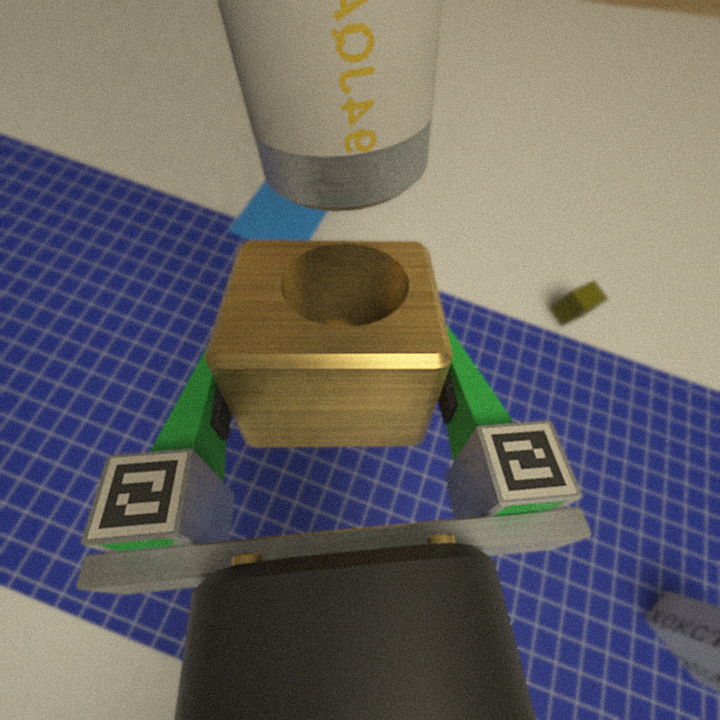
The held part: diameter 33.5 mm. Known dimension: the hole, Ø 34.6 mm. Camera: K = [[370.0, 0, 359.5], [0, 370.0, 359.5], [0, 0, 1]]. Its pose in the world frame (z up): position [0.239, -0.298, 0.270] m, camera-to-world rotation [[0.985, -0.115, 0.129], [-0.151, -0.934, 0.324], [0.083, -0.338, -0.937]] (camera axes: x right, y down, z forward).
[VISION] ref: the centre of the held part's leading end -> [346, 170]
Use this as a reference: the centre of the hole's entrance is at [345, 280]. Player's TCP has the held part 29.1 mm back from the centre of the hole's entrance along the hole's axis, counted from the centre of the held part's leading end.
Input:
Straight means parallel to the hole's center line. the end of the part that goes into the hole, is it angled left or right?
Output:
right
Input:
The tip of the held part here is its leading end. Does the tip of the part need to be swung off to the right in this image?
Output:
No.
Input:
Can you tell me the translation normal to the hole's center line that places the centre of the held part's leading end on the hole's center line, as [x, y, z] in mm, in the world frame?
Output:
[-0.5, 0.0, 0.0]
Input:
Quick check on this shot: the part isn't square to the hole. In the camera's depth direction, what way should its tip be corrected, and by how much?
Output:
Toward the camera, 3°
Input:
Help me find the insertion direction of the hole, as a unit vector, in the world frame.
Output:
[0.01, -0.33, -0.95]
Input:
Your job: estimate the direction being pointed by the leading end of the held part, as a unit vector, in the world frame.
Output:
[0.09, -0.29, -0.95]
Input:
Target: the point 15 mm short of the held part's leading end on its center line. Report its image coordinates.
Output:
[338, 85]
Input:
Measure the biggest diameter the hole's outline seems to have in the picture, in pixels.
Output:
128
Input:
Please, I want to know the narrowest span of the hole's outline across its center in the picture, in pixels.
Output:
83
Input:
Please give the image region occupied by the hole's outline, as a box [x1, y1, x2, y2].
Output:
[280, 243, 409, 326]
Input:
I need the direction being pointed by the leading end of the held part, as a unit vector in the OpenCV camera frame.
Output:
[0.06, 0.58, 0.81]
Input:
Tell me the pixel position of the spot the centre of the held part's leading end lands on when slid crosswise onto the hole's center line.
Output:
[343, 171]
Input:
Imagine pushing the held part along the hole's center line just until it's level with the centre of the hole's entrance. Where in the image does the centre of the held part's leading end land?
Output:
[347, 280]
